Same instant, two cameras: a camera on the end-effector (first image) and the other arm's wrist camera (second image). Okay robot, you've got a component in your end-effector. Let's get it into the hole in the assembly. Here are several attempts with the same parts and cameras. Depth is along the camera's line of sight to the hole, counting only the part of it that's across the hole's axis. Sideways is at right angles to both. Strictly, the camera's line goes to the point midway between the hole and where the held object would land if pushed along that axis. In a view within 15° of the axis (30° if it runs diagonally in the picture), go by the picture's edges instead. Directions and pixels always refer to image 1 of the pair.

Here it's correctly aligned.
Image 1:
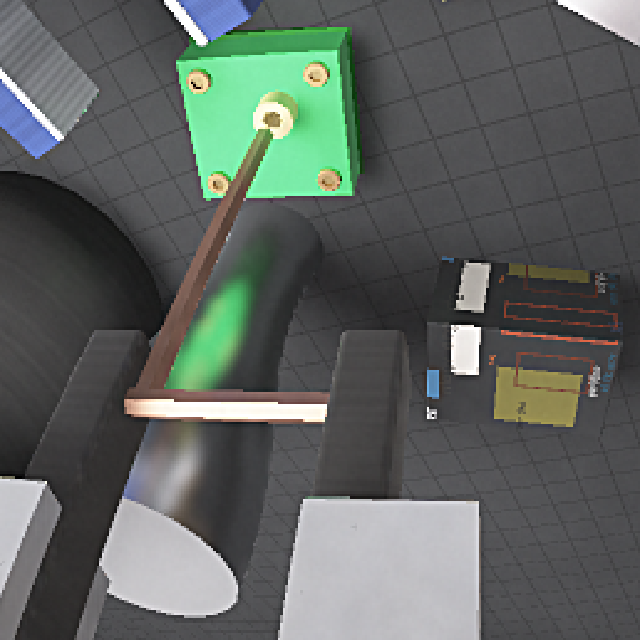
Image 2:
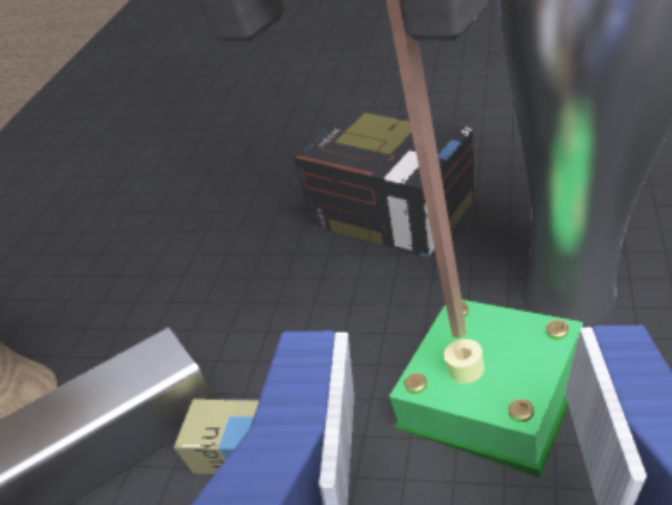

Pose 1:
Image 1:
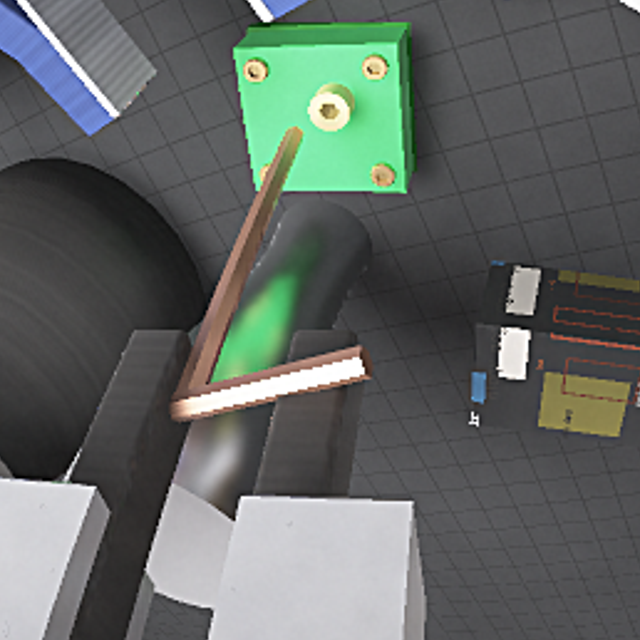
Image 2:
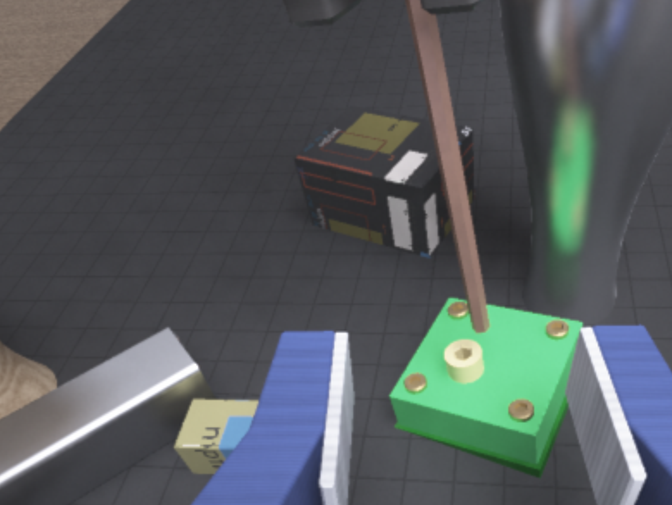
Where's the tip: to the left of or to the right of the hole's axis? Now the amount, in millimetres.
4 mm left
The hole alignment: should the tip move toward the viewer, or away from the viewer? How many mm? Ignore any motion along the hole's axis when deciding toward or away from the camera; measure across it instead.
4 mm toward
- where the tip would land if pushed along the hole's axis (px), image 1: x=305, y=116

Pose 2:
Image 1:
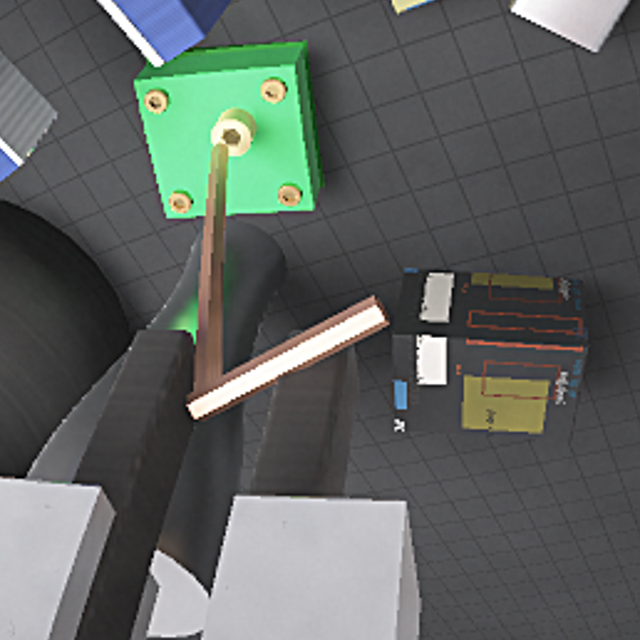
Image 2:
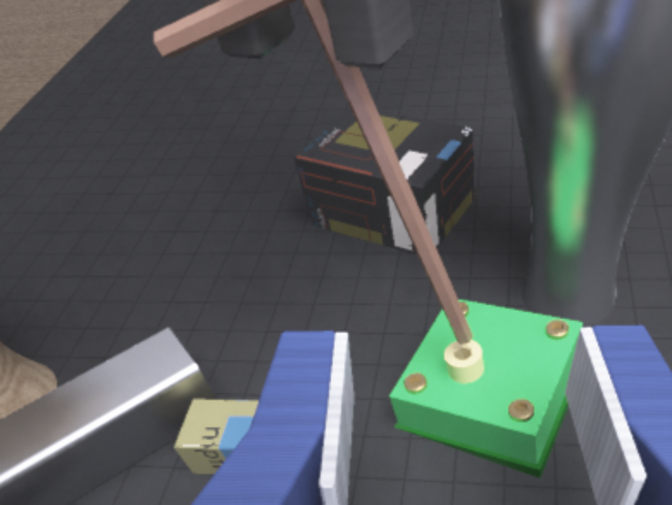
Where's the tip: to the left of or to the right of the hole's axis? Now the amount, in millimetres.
1 mm left
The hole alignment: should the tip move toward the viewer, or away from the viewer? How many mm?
1 mm toward
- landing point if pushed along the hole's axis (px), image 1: x=225, y=139
